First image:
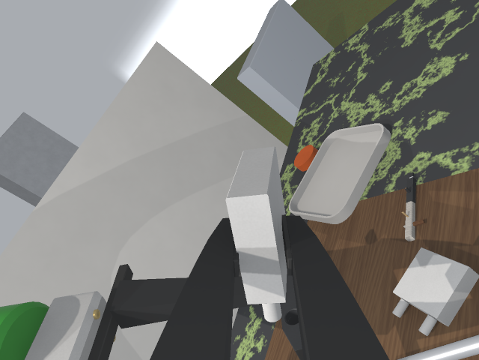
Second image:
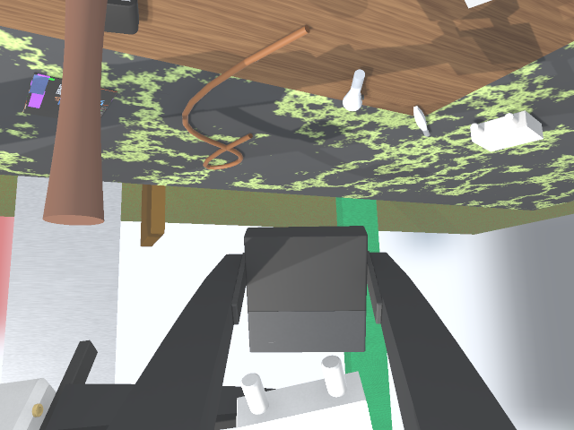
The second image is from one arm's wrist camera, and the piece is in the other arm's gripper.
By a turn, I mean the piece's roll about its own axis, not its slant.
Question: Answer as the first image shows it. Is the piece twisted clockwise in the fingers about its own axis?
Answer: yes
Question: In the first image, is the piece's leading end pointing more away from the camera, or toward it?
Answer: away
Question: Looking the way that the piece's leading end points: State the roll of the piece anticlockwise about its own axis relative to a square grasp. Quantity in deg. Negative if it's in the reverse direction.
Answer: -6.0
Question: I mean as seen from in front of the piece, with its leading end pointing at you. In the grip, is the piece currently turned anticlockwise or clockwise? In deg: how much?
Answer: anticlockwise, 6.0 deg
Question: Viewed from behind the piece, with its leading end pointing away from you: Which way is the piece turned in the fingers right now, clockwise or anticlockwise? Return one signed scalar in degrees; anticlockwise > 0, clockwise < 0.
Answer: -6.0
